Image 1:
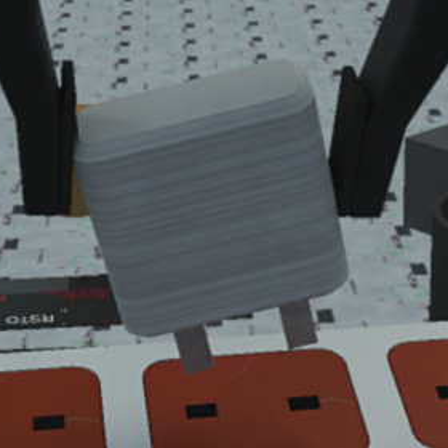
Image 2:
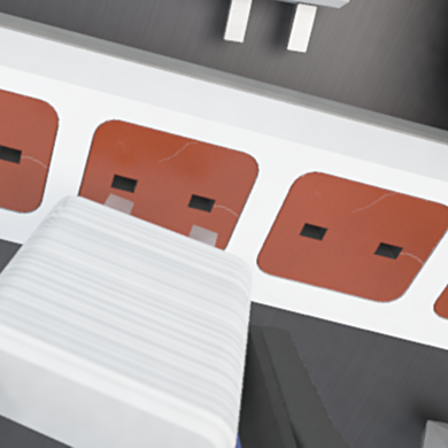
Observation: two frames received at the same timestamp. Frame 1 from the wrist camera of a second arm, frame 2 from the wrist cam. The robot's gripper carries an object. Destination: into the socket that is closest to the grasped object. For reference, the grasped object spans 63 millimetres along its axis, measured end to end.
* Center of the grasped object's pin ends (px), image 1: [250, 354]
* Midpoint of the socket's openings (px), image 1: [252, 407]
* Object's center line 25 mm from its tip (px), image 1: [226, 260]
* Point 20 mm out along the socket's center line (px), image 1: [254, 332]
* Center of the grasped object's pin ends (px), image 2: [161, 218]
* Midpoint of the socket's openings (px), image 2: [162, 193]
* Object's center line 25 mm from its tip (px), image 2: [137, 276]
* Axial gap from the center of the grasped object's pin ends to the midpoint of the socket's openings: 13.8 mm
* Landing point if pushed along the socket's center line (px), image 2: [161, 190]
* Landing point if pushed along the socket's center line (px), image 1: [249, 404]

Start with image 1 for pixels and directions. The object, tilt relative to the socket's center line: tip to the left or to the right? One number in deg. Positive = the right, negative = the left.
+12

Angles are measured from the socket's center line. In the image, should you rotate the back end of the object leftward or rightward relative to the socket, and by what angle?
Rightward, 12°

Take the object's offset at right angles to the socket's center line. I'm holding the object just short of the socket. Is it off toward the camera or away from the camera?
It's off away from the camera.

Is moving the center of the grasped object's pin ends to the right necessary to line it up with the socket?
Yes

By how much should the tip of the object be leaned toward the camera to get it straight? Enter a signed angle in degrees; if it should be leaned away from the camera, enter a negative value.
2°

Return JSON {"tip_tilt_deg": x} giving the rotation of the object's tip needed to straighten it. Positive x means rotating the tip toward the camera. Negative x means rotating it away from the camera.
{"tip_tilt_deg": 2}

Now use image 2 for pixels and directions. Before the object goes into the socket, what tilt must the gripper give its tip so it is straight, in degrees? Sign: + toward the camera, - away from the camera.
+3°

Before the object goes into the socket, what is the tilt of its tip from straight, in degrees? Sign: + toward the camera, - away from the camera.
-3°

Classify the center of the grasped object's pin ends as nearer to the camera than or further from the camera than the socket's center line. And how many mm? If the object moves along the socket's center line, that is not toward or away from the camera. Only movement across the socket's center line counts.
Nearer, 0.9 mm

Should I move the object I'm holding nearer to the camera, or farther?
I should move it farther.
